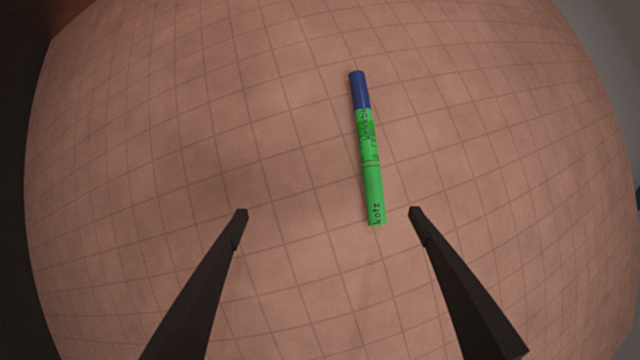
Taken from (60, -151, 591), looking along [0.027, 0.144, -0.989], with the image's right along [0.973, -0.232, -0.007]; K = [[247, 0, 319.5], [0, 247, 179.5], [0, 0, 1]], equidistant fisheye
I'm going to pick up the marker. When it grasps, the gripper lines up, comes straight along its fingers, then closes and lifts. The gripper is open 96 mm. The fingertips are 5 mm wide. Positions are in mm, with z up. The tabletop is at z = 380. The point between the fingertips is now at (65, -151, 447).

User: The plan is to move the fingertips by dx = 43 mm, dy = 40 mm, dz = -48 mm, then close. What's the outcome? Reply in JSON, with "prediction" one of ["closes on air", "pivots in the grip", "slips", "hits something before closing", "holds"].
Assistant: {"prediction": "closes on air"}
